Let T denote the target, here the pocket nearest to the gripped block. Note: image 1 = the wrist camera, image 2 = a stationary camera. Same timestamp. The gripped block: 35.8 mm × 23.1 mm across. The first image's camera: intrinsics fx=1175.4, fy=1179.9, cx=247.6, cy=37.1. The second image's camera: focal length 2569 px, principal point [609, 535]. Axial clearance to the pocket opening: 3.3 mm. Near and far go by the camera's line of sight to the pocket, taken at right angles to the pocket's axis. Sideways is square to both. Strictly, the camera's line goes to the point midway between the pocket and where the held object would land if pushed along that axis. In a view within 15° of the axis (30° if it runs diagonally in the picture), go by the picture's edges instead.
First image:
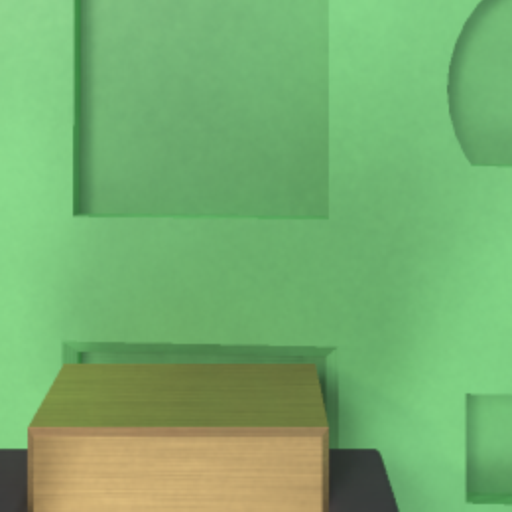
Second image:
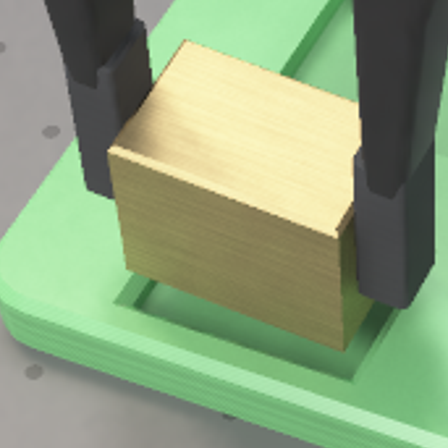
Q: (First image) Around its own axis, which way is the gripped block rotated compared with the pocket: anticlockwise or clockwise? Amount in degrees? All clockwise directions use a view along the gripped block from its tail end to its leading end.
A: 0 degrees

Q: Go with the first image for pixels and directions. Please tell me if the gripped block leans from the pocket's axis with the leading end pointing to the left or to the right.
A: left

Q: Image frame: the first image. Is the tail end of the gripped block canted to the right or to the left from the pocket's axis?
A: right

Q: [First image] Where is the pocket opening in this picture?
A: [198, 441]

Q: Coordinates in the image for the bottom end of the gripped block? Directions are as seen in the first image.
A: [189, 443]

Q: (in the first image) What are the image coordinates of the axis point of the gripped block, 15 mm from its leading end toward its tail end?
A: [184, 482]

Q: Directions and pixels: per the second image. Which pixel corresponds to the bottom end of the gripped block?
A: [269, 257]

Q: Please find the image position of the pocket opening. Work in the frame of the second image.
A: [275, 277]

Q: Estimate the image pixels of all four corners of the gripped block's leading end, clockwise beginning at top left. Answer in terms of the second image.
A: [201, 169], [403, 245], [341, 350], [134, 270]

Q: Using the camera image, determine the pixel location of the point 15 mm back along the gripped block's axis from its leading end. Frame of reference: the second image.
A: [264, 195]

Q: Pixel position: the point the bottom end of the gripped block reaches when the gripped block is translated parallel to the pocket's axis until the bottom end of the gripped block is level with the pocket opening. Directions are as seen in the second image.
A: [272, 272]

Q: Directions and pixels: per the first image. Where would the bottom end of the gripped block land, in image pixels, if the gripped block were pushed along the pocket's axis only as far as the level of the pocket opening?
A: [192, 436]

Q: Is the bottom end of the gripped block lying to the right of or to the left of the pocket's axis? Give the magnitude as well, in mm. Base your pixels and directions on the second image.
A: 0.4 mm left

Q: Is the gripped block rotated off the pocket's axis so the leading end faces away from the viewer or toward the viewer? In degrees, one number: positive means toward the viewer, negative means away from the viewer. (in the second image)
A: -4

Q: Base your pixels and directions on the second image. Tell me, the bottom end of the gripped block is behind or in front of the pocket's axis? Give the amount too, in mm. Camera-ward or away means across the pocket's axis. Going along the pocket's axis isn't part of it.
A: 1.1 mm behind

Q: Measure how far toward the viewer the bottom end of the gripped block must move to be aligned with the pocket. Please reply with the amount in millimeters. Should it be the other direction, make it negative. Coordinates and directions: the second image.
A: 1.1
